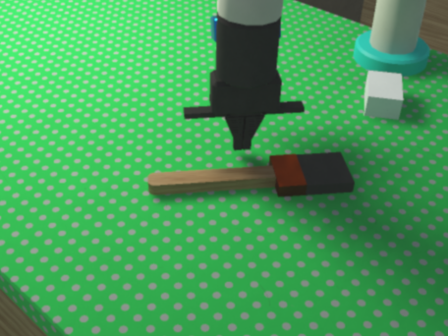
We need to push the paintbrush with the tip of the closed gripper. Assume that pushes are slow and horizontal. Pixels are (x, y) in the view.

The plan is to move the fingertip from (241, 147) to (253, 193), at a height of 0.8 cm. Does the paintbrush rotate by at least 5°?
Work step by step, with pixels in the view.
In the view, it goes mostly down.
The center of mass is at (269, 176).
The push's line passes left of the center of mass.
Pushing down, left of the center of mass, turns it counterclockwise.
Answer: Yes
